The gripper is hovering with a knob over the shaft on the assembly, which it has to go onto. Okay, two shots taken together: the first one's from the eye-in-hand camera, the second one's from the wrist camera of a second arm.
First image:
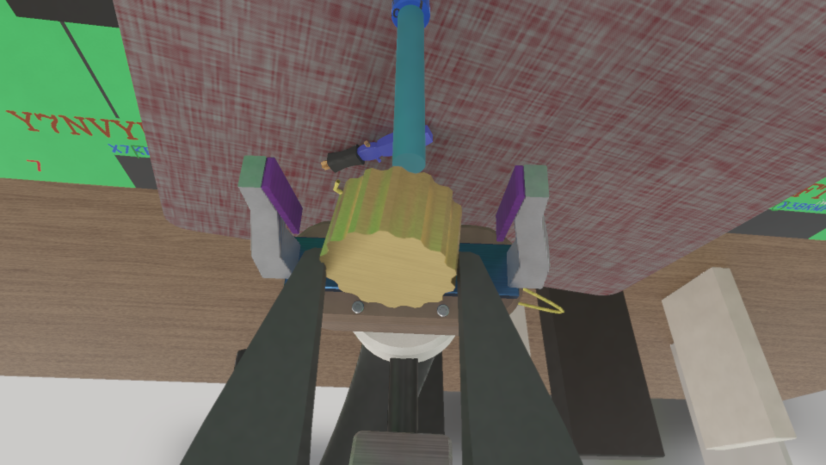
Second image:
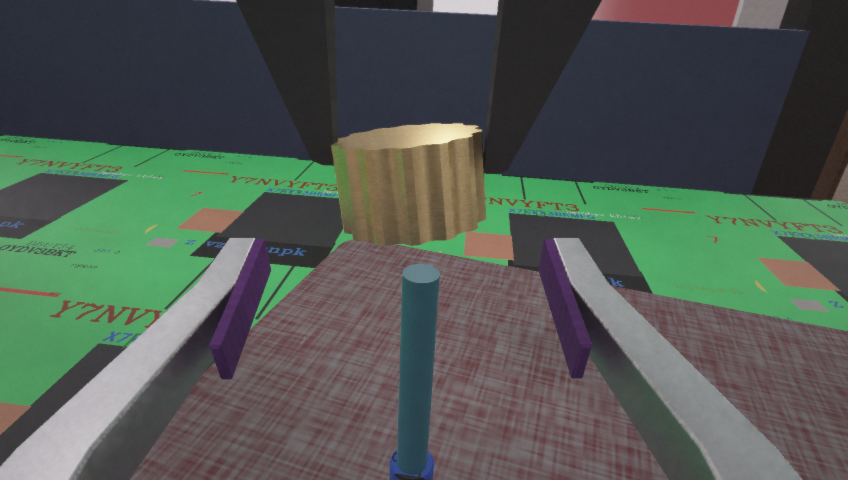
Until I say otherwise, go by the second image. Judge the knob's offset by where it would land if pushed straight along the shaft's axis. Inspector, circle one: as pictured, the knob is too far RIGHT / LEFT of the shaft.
Left

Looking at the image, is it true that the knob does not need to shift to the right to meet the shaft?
No

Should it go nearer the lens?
No

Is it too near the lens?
Yes

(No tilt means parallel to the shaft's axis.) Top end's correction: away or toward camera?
toward

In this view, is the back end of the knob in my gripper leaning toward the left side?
Yes

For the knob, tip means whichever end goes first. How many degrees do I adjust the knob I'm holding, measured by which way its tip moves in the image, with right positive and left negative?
-7.6°
